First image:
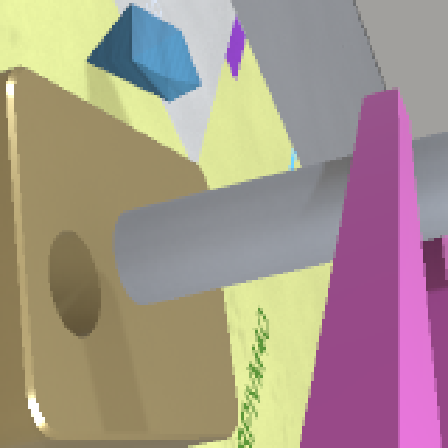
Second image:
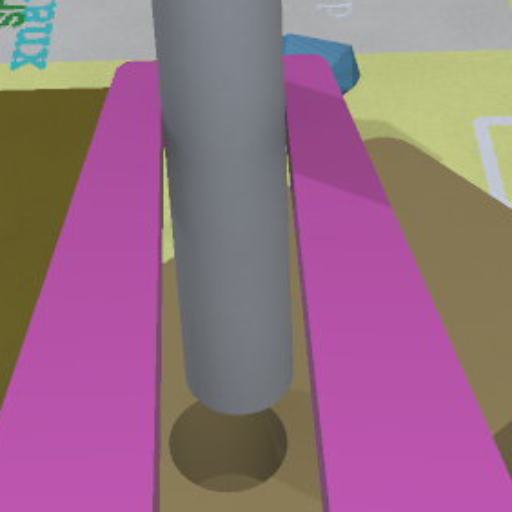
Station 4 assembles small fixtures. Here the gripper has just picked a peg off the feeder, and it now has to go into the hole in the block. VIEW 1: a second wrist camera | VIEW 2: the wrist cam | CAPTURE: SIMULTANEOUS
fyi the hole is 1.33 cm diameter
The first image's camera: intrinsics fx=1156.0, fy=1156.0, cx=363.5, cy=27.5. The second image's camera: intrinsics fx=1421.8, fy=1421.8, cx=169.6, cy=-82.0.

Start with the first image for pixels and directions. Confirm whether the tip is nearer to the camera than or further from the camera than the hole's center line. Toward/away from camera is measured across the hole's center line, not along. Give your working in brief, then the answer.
The first image: tip at [136, 257], hole at [75, 283]
The second image: tip at [239, 370], hole at [228, 441]
Let g be the gap along the axis, d the offset away from the first image's camera, and s the offset downward in the first image
s ≈ -1.3 mm
In the first image it looks 7.9 mm out along the axis: 0.9 g + 0.44 d = 7.9
In the second image it looks 1.6 mm across the axis (right is positive): 0.62 d + 0.79 s = 1.6
Solving: g = 6.7 mm, d = 4.2 mm
Answer: Further
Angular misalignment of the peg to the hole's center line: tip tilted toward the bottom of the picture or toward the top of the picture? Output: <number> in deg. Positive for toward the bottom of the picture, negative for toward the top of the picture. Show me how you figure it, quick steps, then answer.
Tip at [136, 257]
30 mm back along its center line: [359, 204]
If it were straight, that would be at [360, 203]
The difference has a component of 0.4 px toward the bottom of the picture
At about 8.26 px/mm, that's 0.4 / 8.26 = 0.0 mm
Its rear end leans asin(0.0 / 30) = 0° that way
Answer: 0
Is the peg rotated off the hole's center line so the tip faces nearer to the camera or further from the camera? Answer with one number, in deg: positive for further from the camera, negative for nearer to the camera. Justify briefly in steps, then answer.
If it were straight, the peg would be seen about 67° from end-on
It's seen about 65° from end-on
Its rear end leans 67 - 65 = 2° nearer to the camera, so its tip points further from the camera
Answer: 2
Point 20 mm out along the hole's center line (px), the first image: [225, 247]
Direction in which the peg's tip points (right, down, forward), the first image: [-0.95, 0.26, 0.20]
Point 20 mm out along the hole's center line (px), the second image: [221, 313]
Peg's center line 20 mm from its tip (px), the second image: [231, 240]
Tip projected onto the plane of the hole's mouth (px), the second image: [240, 410]
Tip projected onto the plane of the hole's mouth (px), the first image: [88, 269]
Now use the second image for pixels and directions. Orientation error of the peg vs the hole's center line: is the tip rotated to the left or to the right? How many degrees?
1° right
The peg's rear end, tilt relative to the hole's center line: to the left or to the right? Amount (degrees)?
1° left
